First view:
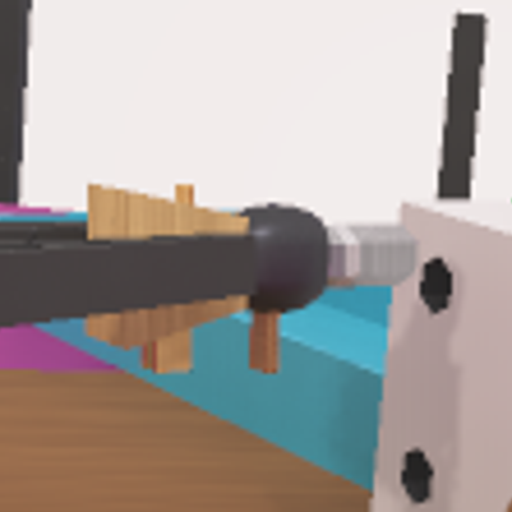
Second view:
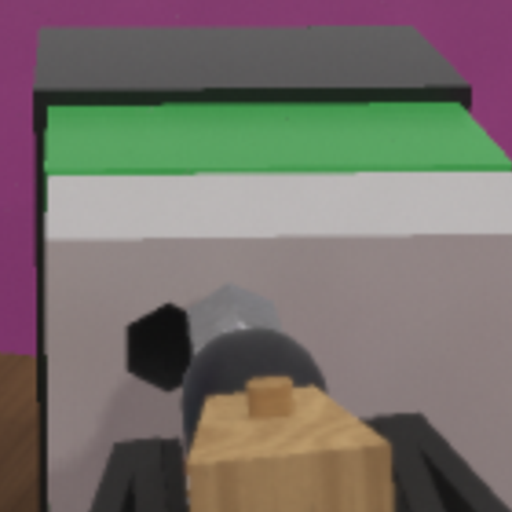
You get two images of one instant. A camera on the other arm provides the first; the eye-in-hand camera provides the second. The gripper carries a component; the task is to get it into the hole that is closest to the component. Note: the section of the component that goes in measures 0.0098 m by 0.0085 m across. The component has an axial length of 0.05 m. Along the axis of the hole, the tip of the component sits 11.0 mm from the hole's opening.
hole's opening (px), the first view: (435,285)
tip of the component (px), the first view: (402,254)
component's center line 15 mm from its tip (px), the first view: (320,257)
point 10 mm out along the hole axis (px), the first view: (385,287)
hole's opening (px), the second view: (168,347)
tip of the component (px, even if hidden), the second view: (231,327)
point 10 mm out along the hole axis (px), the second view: (174,386)
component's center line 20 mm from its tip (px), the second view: (253,415)
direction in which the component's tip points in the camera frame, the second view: [-0.07, -0.24, 0.97]
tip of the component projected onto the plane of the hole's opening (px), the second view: (222,288)
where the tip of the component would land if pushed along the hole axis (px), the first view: (459,253)
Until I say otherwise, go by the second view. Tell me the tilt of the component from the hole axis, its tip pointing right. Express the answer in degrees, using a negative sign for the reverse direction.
0
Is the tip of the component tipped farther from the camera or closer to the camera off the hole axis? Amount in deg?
1° closer
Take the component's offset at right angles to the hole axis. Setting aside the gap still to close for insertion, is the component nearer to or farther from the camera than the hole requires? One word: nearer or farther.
nearer
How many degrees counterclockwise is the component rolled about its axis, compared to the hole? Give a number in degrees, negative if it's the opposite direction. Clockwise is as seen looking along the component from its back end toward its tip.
5
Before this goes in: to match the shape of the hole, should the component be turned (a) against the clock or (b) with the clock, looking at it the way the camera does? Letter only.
b
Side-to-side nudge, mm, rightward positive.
-7 mm
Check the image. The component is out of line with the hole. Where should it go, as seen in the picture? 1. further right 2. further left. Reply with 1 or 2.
2
